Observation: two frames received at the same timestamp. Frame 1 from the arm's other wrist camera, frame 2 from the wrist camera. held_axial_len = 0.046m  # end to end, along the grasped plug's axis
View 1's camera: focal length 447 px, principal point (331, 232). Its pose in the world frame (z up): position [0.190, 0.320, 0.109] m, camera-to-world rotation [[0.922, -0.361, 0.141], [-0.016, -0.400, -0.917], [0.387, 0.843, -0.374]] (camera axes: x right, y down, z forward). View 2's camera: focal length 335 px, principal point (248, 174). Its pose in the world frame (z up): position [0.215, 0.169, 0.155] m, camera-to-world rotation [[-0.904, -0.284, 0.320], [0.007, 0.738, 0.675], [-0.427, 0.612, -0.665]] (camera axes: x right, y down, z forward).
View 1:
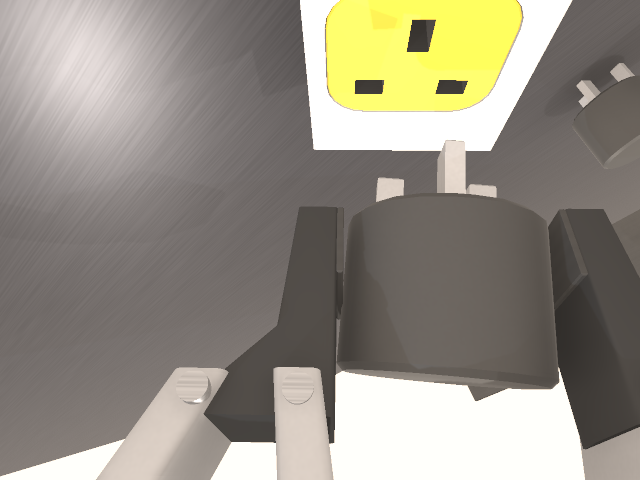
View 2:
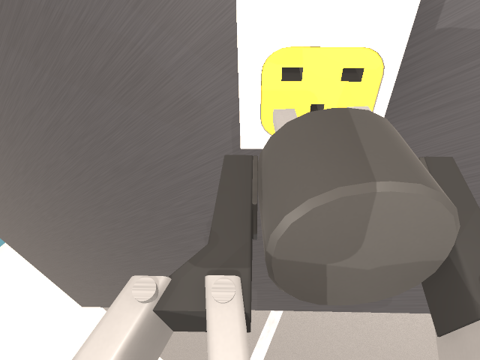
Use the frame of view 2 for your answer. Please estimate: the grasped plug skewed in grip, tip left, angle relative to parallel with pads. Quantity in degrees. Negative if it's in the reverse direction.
+4
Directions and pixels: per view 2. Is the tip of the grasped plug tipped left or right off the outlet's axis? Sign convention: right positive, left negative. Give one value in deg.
-5
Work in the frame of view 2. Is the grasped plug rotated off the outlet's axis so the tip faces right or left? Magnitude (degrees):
left, 5°
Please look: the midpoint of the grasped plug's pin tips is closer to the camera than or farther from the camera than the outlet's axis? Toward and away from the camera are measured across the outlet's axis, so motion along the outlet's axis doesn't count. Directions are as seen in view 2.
closer
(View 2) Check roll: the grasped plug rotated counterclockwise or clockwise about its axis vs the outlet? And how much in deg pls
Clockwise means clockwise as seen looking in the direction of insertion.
0°
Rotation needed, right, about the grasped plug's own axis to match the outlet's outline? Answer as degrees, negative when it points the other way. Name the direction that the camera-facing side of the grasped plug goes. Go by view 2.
0
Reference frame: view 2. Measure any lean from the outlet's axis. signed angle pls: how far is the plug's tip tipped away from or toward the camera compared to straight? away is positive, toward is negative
+3°
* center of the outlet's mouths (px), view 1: (415, 60)
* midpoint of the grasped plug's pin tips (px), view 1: (443, 165)
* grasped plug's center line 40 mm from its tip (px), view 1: (441, 347)
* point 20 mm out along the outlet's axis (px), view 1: (420, 126)
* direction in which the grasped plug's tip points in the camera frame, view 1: [0.09, -0.94, 0.33]
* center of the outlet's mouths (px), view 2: (318, 97)
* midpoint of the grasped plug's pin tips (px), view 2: (316, 139)
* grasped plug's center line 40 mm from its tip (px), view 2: (352, 235)
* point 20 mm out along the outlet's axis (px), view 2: (326, 127)
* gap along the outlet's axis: 29.5 mm
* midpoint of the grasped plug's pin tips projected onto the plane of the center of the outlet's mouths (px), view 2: (306, 93)
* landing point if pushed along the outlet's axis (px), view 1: (433, 65)
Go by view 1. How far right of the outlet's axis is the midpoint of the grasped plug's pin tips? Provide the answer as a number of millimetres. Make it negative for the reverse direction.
+4.3
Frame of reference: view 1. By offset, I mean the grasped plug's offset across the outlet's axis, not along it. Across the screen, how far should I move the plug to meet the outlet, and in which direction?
4.3 mm to the left
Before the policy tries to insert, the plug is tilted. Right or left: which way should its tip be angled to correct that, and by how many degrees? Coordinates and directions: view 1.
Left, 5 degrees
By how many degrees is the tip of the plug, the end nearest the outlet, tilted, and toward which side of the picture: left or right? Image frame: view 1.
5° to the right
